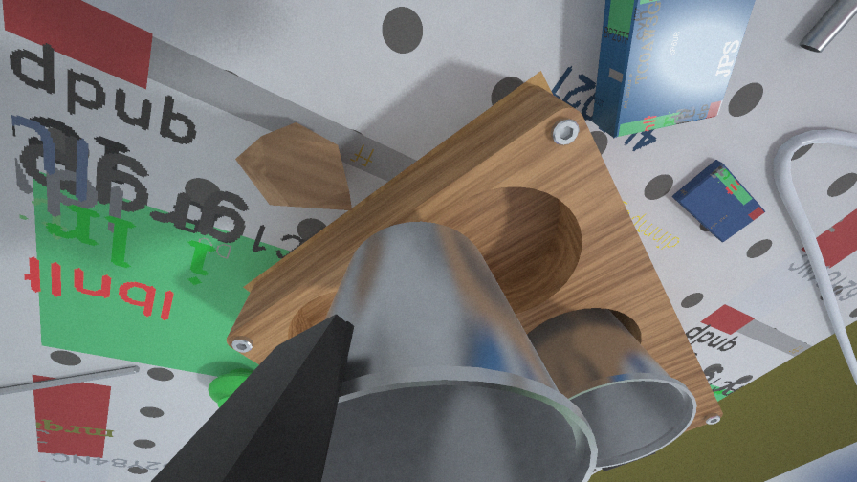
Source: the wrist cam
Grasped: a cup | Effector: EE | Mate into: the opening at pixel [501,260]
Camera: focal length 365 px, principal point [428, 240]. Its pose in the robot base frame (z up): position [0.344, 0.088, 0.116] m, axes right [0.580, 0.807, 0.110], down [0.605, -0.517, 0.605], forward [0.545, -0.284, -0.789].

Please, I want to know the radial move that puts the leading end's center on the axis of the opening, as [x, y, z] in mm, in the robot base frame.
[20.2, 19.0, 1.7]

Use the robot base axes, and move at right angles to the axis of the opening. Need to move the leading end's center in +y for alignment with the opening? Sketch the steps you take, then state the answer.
Move right ≈ 25.4 mm, along [0.39, 0.92, 0.03]
Move away from the camera ≈ 11.3 mm, along [0.92, -0.39, 0.08]
y: 25.4 × 0.92 + 11.3 × -0.39 = 19.0 mm
Answer: yes

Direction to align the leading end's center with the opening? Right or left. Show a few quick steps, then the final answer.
Leading end at [417, 281], opening at [501, 260]
Gap along the axis ≈ 15.2 mm
Pushed straight in, it lands at [415, 249]
Its miss has a component of 81.8 px left
Scale that way ≈ 3.22 px/mm
Offset = 81.8 / 3.22 = 25.4 mm
Answer: right

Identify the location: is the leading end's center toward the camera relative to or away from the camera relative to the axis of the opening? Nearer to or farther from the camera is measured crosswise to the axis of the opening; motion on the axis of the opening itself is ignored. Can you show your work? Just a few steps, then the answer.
Leading end at [417, 281], opening at [501, 260]
Gap along the axis ≈ 15.2 mm
Pushed straight in, it lands at [415, 249]
Its miss has a component of 29.1 px toward the camera
Scale that way ≈ 2.58 px/mm
Offset = 29.1 / 2.58 = 11.3 mm
Answer: toward

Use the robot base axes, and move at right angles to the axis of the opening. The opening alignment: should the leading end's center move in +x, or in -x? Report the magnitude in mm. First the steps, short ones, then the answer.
Move right ≈ 25.4 mm, along [0.39, 0.92, 0.03]
Move away from the camera ≈ 11.3 mm, along [0.92, -0.39, 0.08]
x: 25.4 × 0.39 + 11.3 × 0.92 = 20.3 mm
Answer: 20.3 mm +x

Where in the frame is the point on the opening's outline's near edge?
[491, 189]

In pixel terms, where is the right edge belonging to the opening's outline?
[582, 242]

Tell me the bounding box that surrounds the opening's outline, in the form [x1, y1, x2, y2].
[422, 186, 582, 317]

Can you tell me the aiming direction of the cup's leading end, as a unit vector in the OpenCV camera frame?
[-0.06, -0.55, 0.83]

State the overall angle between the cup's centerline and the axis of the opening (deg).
0
